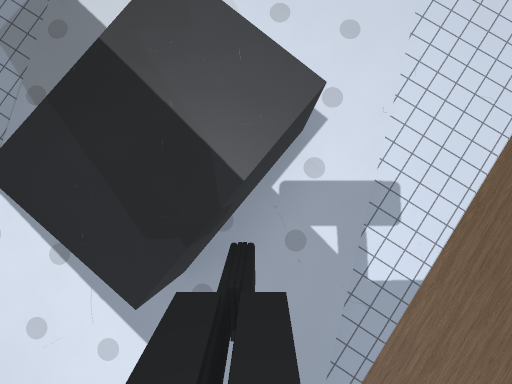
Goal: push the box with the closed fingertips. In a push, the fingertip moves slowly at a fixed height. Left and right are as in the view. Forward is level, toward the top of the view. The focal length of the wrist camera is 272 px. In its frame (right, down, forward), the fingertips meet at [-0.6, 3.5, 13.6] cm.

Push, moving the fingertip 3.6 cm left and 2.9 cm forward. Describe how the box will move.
It slides, and turns clockwise by about 15° (seen from above).

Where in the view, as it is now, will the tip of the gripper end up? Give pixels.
[173, 203]

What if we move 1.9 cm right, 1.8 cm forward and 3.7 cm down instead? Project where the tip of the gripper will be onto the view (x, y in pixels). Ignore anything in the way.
[277, 222]

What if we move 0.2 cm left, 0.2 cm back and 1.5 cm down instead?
[241, 260]

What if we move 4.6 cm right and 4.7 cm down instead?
[316, 249]
